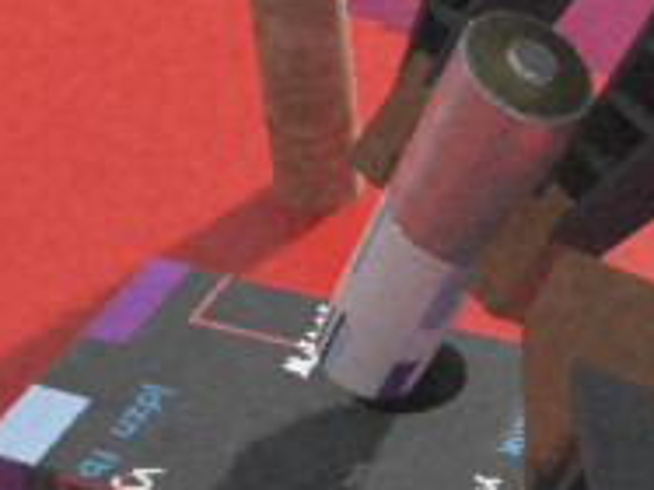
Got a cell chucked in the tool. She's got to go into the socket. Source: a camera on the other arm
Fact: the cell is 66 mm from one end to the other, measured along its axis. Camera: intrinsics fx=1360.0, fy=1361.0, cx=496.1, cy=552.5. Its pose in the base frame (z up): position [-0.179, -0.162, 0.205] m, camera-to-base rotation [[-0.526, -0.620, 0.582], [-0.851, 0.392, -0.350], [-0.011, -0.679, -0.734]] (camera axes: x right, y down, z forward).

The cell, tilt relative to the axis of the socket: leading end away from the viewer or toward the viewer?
Away
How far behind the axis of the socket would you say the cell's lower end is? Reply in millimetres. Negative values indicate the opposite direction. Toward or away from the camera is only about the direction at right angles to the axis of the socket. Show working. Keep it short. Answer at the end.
Leading end at [368, 352], socket at [406, 373]
Gap along the axis ≈ 6.9 mm
Pushed straight in, it lands at [371, 384]
Its miss has a component of 8.2 px toward the viewer
Scale that way ≈ 3.85 px/mm
Offset = 8.2 / 3.85 = 2.1 mm
Answer: -2.1
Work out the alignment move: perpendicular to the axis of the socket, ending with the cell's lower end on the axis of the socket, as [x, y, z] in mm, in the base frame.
[-0.6, -6.3, 0.0]
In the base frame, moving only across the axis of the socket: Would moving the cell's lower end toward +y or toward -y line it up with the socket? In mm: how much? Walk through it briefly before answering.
Move to the right ≈ 6.0 mm, along [-0.43, -0.90, 0.00]
Move away from the viewer ≈ 2.1 mm, along [0.90, -0.43, 0.00]
y: 6.0 × -0.9 + 2.1 × -0.43 = -6.3 mm
Answer: 6.3 mm -y
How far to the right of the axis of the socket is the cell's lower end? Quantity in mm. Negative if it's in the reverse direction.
-6.0
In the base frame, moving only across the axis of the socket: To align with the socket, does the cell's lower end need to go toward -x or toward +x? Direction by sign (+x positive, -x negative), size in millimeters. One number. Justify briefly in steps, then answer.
Move to the right ≈ 6.0 mm, along [-0.43, -0.90, 0.00]
Move away from the viewer ≈ 2.1 mm, along [0.90, -0.43, 0.00]
x: 6.0 × -0.43 + 2.1 × 0.9 = -0.7 mm
Answer: -0.7
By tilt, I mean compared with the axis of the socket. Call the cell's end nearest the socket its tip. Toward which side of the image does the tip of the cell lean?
Left
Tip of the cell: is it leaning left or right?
Left.
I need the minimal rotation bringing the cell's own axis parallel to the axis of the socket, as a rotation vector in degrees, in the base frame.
[-12, 25, 0]
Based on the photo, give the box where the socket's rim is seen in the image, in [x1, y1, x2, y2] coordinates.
[345, 335, 467, 414]
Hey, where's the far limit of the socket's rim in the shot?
[402, 335]
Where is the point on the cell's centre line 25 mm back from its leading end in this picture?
[420, 259]
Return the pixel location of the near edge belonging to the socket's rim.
[410, 414]
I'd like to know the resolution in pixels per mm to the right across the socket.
5.9
